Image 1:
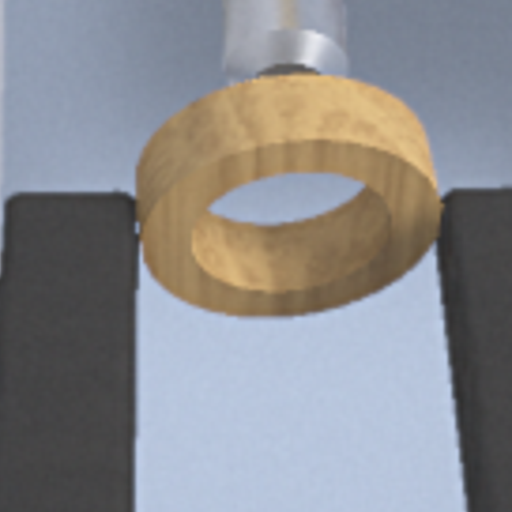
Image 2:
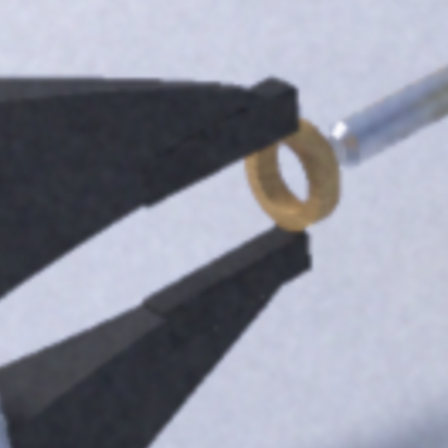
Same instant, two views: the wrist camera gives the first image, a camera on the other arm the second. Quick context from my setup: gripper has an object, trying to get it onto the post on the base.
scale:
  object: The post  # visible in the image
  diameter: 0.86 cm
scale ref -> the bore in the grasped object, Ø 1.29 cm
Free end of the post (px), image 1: [287, 88]
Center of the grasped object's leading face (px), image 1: [281, 165]
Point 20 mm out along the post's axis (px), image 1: [302, 338]
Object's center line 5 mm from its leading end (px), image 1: [291, 228]
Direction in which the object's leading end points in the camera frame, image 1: [-0.10, -0.69, 0.71]
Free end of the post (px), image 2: [336, 149]
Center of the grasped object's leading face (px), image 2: [303, 167]
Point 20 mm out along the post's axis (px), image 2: [252, 194]
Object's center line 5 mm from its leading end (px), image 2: [282, 177]
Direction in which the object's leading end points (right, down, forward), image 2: [0.74, -0.42, 0.53]
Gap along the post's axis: 7 mm
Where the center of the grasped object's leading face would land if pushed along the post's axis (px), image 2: [333, 151]
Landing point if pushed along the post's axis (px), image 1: [277, 80]
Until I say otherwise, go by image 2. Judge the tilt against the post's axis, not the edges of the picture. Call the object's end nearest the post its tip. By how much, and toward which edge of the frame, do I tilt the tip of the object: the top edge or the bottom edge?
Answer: 3° toward the top edge
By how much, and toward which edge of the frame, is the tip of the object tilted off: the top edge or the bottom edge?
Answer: 3° toward the bottom edge
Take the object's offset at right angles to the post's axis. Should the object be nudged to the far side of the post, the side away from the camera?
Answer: No
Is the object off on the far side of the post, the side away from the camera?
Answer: Yes
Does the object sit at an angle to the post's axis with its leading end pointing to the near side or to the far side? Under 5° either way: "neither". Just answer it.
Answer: neither
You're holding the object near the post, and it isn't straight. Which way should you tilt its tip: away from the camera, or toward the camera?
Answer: toward
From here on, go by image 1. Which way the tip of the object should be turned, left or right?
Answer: It should be turned to the right.
